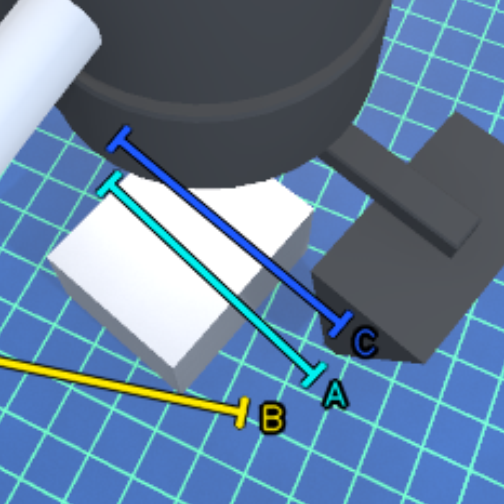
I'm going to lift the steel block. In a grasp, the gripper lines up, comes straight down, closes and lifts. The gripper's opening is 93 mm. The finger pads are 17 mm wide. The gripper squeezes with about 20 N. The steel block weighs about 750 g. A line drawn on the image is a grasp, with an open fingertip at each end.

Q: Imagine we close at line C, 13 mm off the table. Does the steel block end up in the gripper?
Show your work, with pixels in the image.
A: Open fingertips: (118, 139) and (340, 324)
Way in: clear.
The fingers overlap it by 20 mm from their tips.
Width at the pads: 48 mm
Once gripped, the pads press on it head-on.
Weight: about 750 g
Center of mass: (185, 253), 15 mm horizontally from the middle of where it's gripped
The pads can hold that.
Answer: Yes.
